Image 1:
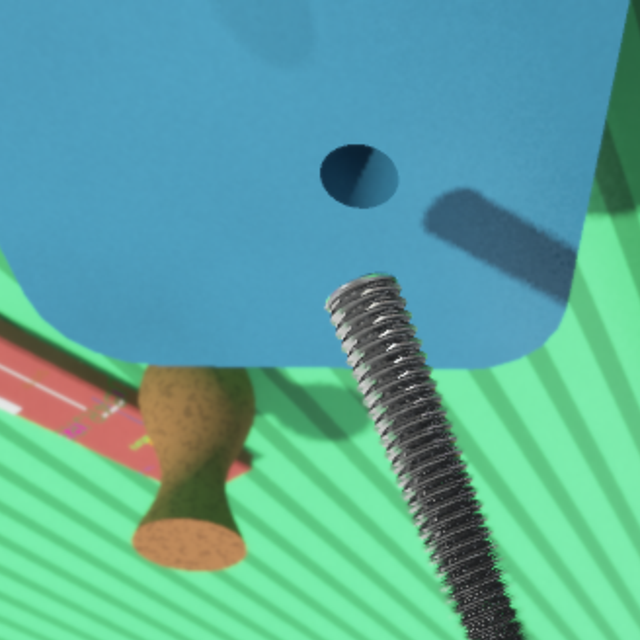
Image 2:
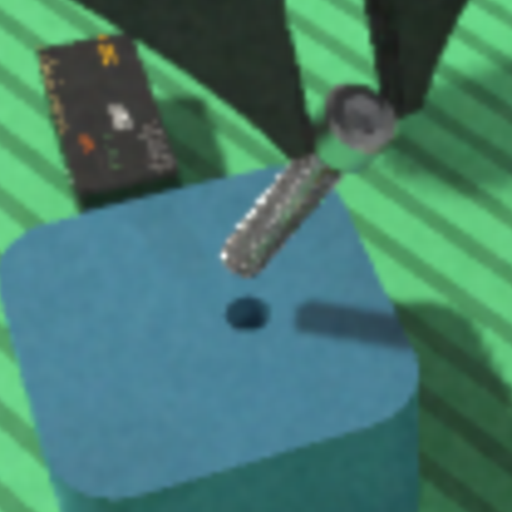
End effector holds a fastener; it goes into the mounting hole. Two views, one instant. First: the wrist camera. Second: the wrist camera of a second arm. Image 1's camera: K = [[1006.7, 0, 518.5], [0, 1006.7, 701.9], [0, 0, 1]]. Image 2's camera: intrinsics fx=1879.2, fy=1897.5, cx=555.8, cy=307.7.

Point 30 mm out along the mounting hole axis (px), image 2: [234, 196]
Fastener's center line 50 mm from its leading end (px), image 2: [363, 114]
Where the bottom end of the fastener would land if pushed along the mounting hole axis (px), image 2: [248, 314]
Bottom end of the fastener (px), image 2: [241, 258]

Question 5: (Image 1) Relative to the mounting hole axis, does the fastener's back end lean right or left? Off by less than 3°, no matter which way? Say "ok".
Right

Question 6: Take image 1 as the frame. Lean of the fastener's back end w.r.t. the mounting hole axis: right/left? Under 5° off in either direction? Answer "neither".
Right
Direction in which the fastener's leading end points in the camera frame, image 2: [-0.50, 0.41, 0.76]
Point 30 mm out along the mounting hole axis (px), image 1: [361, 420]
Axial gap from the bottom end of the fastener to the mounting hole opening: 14.7 mm
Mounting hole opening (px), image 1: [359, 177]
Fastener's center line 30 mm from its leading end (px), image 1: [470, 571]
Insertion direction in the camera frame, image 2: [-0.05, 0.65, 0.76]

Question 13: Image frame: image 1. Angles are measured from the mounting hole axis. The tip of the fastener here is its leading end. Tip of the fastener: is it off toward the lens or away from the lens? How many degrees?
Toward the lens, 21°

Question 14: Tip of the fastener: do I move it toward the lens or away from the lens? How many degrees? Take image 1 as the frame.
Away from the lens, 21°
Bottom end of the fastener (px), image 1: [360, 290]

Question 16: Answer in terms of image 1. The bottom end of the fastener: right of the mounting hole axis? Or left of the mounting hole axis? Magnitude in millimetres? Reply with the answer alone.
0.0 mm
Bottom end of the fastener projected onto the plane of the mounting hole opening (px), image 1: [359, 177]
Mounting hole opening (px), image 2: [248, 314]
